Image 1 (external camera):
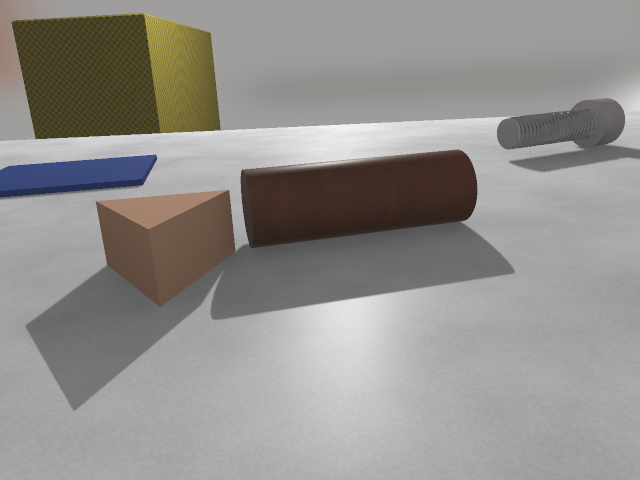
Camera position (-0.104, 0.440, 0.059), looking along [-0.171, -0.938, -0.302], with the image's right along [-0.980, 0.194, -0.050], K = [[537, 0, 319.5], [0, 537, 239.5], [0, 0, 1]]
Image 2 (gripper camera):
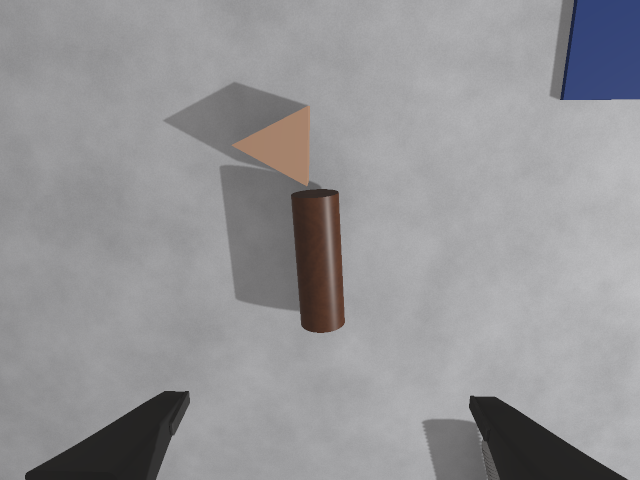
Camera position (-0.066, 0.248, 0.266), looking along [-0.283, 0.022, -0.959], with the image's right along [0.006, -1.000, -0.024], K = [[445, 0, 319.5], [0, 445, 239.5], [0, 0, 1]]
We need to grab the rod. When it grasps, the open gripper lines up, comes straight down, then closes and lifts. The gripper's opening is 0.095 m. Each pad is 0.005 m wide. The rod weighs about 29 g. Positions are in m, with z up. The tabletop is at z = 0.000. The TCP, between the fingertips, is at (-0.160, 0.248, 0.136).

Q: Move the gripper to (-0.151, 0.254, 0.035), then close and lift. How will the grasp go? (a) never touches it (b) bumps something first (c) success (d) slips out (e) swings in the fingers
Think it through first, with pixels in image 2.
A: Open fingertips: (232, 268) and (404, 270)
Their height above the table: 0.035 m
Way in: clear.
Between the pads: nothing. They close 0.007 m short of it.
Answer: a

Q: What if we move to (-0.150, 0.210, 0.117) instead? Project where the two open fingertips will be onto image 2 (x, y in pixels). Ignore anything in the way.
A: (304, 343) and (562, 347)

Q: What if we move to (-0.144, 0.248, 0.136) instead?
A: (186, 354) and (474, 359)

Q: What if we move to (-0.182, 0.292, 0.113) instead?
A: (104, 404) and (337, 408)

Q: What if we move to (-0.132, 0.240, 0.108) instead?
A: (226, 288) and (476, 291)
